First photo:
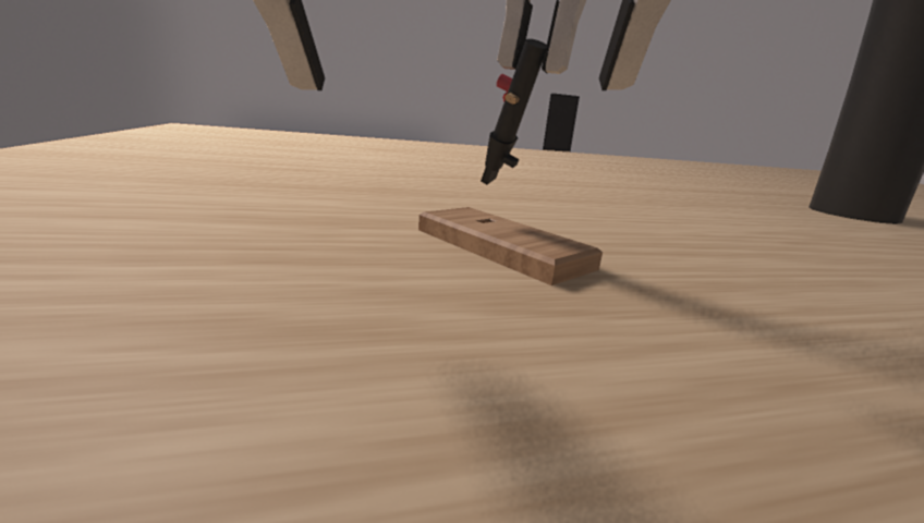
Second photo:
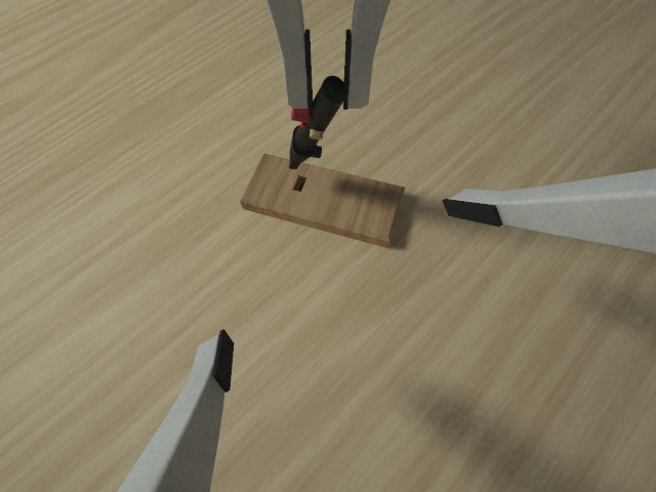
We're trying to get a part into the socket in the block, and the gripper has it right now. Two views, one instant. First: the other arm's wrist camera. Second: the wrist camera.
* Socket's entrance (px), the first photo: (486, 220)
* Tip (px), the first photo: (488, 180)
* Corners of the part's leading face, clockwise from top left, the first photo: (480, 181), (489, 175), (495, 179), (486, 185)
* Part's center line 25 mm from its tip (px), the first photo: (505, 132)
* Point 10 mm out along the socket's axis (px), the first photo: (488, 200)
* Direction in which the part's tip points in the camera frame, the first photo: [-0.25, 0.70, 0.67]
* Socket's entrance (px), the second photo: (300, 183)
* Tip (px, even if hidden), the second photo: (293, 160)
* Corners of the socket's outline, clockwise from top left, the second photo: (299, 175), (307, 177), (301, 191), (293, 189)
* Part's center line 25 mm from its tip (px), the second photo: (305, 138)
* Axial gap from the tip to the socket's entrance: 19.3 mm
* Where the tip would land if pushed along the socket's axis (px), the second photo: (297, 183)
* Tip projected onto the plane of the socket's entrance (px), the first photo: (483, 220)
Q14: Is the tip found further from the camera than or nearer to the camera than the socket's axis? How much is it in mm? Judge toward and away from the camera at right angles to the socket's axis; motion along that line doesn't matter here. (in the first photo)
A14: 0.3 mm further
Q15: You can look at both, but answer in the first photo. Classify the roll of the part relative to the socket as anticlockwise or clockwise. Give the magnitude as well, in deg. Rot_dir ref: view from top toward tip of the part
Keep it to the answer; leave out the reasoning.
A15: 18° anticlockwise
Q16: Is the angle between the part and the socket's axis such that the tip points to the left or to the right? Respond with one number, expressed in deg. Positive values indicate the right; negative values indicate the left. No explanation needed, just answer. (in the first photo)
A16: -12
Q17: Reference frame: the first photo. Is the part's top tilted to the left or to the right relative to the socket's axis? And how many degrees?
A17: 12° right
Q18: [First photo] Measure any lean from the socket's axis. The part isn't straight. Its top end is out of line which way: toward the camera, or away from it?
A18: toward
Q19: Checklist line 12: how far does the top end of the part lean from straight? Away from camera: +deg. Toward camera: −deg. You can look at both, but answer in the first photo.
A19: -23°
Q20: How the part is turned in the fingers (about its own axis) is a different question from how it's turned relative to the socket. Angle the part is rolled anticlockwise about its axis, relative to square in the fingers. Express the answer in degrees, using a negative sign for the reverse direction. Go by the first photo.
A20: -2
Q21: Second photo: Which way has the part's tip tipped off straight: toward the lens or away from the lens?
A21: Away from the lens, by 20°.
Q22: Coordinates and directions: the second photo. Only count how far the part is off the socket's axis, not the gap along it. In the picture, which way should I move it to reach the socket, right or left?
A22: right
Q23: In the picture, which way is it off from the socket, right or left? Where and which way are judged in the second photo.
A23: left
